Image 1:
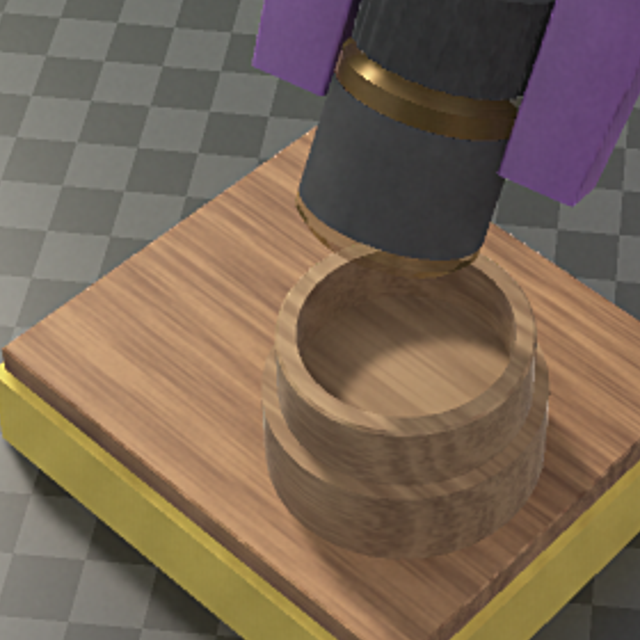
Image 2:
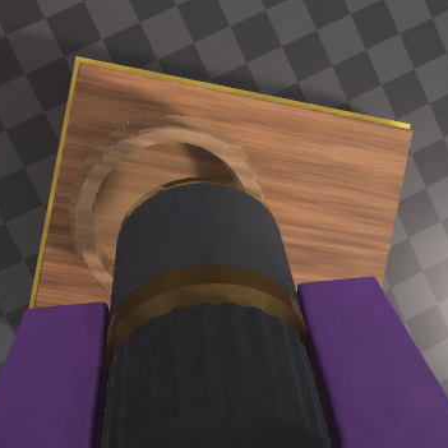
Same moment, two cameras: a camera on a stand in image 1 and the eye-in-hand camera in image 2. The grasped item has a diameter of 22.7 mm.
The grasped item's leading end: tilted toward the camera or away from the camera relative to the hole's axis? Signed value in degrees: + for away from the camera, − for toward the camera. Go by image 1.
-22

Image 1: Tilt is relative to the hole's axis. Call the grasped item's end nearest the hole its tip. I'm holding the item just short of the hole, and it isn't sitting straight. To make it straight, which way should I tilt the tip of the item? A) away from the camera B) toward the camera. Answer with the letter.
A

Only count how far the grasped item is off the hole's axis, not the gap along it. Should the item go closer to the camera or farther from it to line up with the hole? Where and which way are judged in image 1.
Closer

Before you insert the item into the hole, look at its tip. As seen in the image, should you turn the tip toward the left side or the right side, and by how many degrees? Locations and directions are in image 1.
The right side, 16 degrees

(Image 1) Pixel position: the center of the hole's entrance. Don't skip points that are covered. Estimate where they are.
(406, 329)

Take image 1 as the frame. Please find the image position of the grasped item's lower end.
(383, 238)

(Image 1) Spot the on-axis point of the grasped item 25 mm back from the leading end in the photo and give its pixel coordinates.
(445, 49)

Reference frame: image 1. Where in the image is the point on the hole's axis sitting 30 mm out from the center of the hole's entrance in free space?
(407, 157)

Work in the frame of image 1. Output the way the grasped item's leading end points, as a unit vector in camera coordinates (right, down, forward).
[-0.31, 0.90, 0.31]

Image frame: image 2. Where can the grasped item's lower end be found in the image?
(198, 235)

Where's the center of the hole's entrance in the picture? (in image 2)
(172, 222)

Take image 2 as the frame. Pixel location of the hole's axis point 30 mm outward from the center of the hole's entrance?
(187, 268)

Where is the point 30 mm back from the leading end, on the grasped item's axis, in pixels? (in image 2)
(214, 428)

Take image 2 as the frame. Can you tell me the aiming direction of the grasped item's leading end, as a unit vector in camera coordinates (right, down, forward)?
[-0.08, -0.49, 0.87]

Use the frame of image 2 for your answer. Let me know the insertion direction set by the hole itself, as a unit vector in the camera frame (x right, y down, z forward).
[-0.14, -0.04, 0.99]

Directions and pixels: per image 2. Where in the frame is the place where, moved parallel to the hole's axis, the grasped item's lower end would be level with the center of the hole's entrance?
(188, 216)

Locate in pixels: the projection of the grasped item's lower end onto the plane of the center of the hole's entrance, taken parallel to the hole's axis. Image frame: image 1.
(383, 325)
